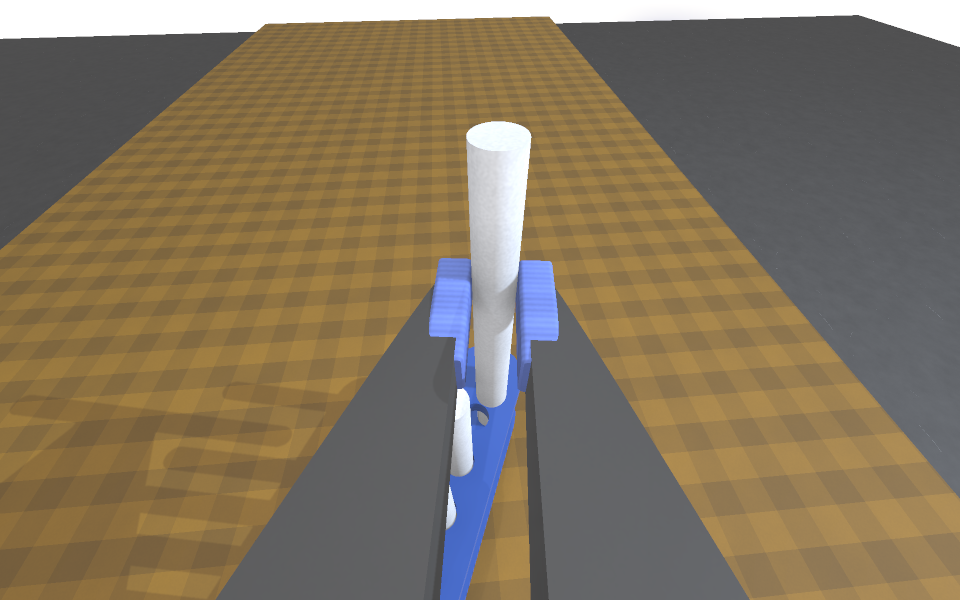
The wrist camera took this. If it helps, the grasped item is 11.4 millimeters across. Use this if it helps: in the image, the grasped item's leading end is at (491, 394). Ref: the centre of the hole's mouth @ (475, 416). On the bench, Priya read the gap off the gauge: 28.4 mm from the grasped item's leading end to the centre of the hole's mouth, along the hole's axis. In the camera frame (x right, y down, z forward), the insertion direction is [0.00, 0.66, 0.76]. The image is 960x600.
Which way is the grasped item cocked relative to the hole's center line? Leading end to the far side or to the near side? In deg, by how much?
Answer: 0°
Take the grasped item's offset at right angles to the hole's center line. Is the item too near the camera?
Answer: Yes
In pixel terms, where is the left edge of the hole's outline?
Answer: (461, 416)
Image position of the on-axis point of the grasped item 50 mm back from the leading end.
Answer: (493, 311)
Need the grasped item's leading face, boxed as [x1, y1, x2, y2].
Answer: [477, 382, 504, 407]
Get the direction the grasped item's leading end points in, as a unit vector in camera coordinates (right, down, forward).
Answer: [0.01, 0.66, 0.76]
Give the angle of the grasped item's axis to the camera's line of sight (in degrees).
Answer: 26°
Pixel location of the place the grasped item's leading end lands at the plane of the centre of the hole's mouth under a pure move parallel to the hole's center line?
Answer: (490, 424)
